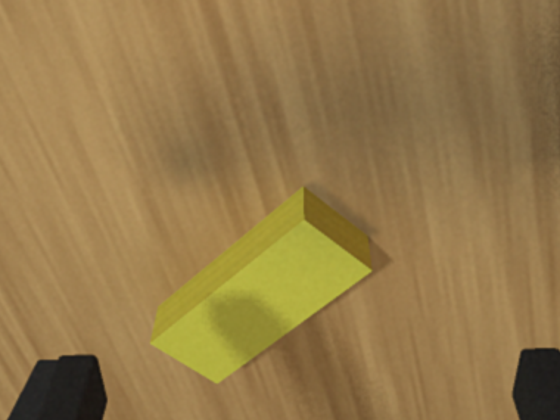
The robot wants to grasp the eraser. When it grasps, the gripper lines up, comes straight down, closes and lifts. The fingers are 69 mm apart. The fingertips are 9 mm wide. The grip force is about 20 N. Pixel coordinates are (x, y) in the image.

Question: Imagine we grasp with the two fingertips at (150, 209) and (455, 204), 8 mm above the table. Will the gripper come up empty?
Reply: Yes.
